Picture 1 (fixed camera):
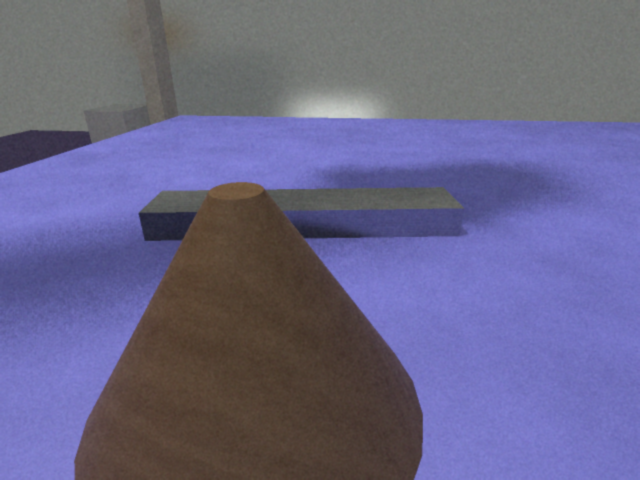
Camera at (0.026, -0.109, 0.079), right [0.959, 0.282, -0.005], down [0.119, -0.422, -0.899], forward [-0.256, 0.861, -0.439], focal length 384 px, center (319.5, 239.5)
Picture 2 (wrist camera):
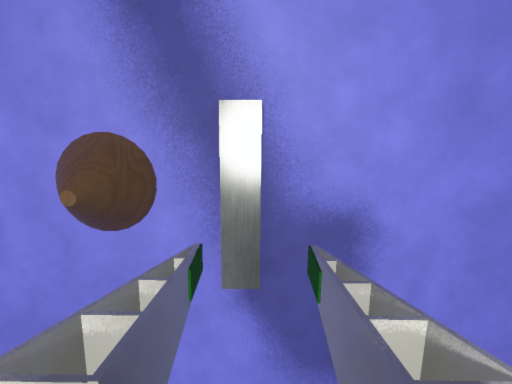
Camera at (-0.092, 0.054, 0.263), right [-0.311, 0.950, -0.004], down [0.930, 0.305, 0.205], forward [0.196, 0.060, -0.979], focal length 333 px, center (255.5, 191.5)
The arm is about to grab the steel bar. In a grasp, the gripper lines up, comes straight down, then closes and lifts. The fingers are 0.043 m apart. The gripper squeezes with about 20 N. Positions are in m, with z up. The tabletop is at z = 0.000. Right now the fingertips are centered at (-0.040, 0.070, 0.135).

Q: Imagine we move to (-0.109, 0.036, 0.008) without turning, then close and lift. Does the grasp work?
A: No.
